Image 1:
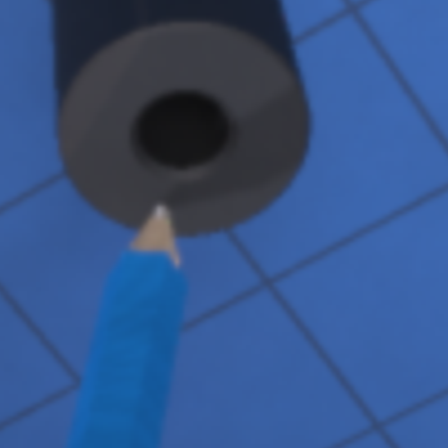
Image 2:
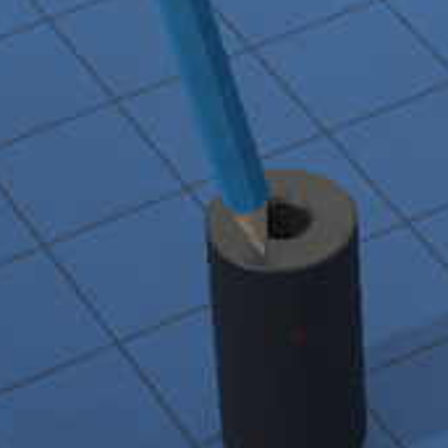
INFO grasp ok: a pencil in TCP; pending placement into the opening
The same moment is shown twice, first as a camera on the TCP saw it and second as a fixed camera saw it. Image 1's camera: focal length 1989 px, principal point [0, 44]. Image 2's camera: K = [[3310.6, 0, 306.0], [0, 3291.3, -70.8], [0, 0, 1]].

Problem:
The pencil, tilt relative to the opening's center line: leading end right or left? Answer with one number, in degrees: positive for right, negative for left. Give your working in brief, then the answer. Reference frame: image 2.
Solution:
Leading end at [264, 252]
30 mm back along its center line: [215, 100]
If it were straight, that would be at [254, 98]
The difference has a component of 39.4 px left
At about 7.05 px/mm, that's 39.4 / 7.05 = 5.6 mm
Its rear end leans asin(5.6 / 30) = 11° that way, so its leading end points right
Answer: 11
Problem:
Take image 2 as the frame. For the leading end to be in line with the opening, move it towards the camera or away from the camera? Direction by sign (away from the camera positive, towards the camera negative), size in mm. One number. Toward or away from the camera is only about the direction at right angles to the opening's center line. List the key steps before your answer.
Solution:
Image 2: leading end at [264, 252], opening at [281, 217]
Image 1: leading end at [162, 209], opening at [184, 135]
Let g be the gap along the axis, d the offset away from image 2's camera, and s the offset to the right in image 2
s ≈ -2.8 mm
In image 2 it looks -4.9 mm out along the axis: 0.74 g + 0.67 d = -4.9
In image 1 it looks 6.4 mm out along the axis: 0.54 g - 0.84 d + 0.03 s = 6.4
Solving: g = 0.2 mm, d = -7.6 mm
Answer: 7.6
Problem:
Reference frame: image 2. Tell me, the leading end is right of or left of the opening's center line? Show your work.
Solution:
Leading end at [264, 252], opening at [281, 217]
Gap along the axis ≈ 0.2 mm
Pushed straight in, it lands at [264, 253]
Its miss has a component of 18.7 px left
Scale that way ≈ 6.75 px/mm
Offset = 18.7 / 6.75 = 2.8 mm
Answer: Left
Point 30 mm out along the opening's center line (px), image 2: [271, 64]
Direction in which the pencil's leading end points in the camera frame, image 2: [0.23, 0.78, 0.59]
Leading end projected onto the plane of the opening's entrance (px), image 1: [162, 208]
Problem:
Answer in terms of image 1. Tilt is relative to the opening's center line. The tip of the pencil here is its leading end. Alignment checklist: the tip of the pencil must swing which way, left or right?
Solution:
left
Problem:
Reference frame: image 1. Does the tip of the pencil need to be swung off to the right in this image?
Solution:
No.
